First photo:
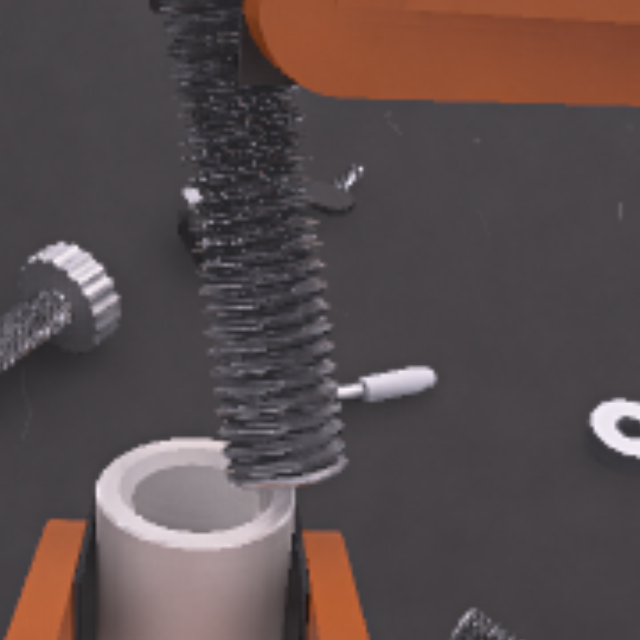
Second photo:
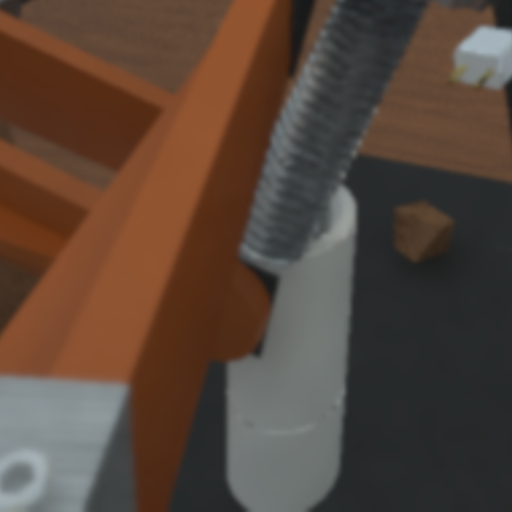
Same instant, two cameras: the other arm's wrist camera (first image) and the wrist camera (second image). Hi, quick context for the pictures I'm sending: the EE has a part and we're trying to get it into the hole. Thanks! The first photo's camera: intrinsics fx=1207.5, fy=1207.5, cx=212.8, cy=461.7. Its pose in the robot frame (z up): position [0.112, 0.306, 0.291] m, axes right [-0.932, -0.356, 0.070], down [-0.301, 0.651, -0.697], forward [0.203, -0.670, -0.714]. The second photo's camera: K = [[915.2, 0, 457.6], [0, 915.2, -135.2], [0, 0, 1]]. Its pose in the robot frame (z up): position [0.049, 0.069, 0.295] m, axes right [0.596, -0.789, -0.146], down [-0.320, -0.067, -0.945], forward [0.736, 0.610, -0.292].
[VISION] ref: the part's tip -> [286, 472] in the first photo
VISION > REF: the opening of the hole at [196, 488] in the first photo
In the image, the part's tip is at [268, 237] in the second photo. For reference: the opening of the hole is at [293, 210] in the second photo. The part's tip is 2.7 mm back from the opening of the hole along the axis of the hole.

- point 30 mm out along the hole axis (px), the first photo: [206, 270]
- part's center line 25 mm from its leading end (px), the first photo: [261, 277]
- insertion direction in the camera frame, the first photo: [-0.04, 0.85, 0.53]
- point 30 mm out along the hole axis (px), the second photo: [298, 84]
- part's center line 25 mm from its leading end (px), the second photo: [319, 131]
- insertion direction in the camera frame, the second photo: [-0.09, 0.94, 0.34]
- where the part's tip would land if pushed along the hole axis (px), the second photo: [268, 248]
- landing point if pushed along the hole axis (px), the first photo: [284, 490]

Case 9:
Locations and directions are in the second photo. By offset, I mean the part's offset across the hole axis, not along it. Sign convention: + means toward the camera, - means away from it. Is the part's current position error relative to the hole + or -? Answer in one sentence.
The error is +.

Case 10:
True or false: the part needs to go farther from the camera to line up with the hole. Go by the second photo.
True

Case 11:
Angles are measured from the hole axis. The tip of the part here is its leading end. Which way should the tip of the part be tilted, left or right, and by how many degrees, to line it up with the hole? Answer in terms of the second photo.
Right, 20 degrees

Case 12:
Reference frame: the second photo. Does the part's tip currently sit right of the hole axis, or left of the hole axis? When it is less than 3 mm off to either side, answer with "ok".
left

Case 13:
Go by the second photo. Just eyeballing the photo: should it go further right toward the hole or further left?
It should go further right.

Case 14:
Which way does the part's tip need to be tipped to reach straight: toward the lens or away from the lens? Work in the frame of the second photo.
Away from the lens, by 2°.

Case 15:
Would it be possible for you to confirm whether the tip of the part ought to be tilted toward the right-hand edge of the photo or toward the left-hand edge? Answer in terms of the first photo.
It ought to be tilted toward the left-hand edge.

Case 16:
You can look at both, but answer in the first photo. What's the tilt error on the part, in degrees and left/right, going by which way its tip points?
11° right
